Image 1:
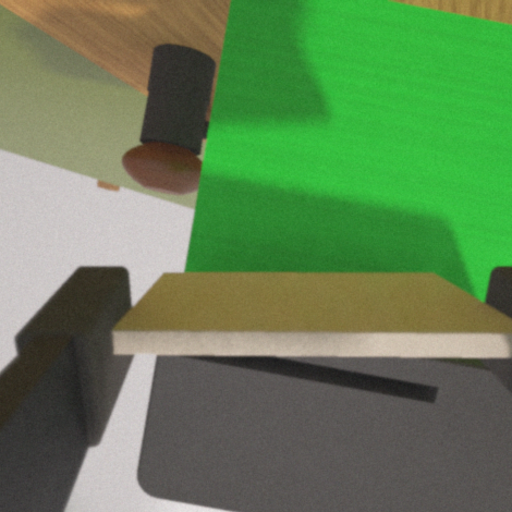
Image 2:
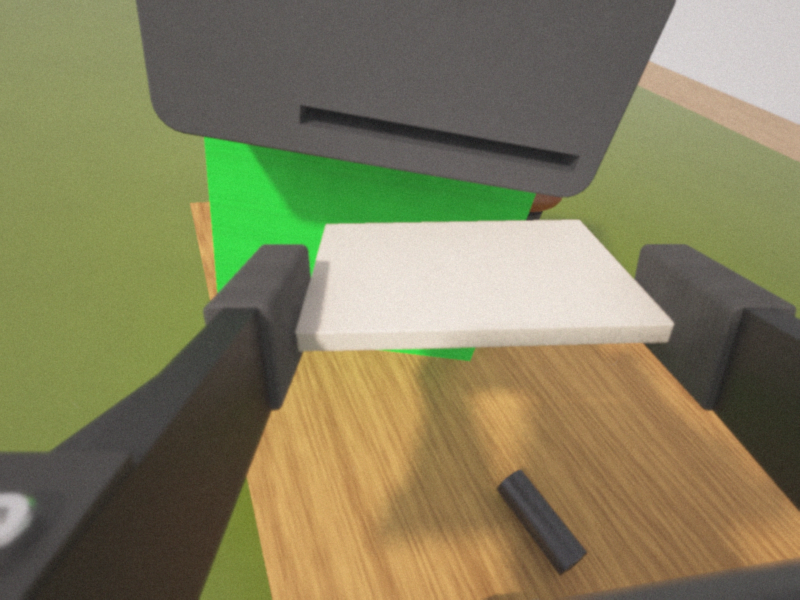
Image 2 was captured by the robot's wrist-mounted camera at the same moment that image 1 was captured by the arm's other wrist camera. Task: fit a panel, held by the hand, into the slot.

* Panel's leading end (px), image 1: (297, 280)
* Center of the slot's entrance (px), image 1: (309, 371)
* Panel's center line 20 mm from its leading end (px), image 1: (304, 300)
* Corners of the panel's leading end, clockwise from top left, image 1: (164, 272), (433, 272), (431, 289), (164, 288)
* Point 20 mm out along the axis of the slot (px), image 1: (321, 392)
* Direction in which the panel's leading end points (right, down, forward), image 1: [0.04, -0.28, 0.96]
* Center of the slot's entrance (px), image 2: (443, 140)
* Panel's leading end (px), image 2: (453, 229)
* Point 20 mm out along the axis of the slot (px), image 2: (450, 179)
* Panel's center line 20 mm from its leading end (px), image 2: (463, 264)
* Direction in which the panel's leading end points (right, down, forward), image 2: [-0.04, -0.51, 0.86]
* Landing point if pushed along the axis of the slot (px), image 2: (452, 226)
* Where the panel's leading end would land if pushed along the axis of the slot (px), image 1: (296, 280)

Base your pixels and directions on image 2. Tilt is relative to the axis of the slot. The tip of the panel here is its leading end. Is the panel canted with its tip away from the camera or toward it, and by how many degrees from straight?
Tip away from the camera, 8°

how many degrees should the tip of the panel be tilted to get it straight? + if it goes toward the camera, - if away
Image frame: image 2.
+8°

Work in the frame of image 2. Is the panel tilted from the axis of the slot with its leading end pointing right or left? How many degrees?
3° left

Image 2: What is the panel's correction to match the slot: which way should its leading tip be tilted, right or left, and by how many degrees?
Right, 3 degrees

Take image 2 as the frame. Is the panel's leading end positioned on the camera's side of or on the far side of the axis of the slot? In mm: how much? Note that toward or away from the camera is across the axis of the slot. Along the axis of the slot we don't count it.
23.3 mm to the far side

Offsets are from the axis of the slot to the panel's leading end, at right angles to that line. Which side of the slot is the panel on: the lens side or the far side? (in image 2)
the far side

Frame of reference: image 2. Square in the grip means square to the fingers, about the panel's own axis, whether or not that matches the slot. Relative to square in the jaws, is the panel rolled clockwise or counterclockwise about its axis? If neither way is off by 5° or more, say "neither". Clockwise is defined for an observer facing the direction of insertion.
neither

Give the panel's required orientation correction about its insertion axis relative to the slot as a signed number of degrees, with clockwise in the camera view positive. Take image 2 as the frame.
11°

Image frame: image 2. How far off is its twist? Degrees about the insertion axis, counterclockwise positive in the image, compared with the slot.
+11
